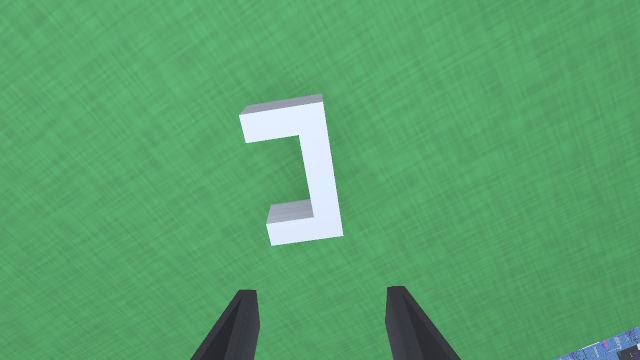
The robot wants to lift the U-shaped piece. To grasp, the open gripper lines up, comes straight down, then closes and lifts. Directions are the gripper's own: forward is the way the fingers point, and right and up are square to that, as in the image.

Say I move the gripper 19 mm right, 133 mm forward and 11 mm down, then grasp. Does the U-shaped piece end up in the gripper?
No.
